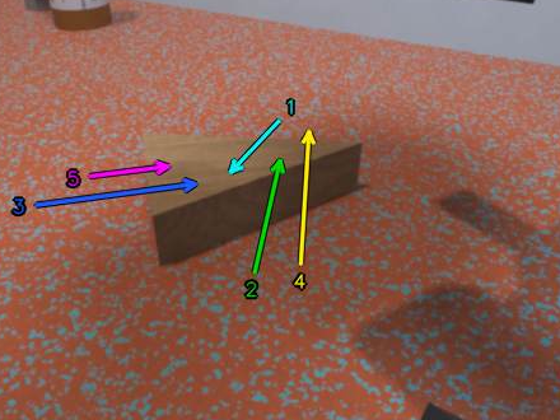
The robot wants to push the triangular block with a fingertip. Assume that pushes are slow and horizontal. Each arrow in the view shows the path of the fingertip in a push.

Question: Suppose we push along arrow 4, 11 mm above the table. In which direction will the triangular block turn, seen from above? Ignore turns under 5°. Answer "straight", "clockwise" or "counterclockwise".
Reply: counterclockwise
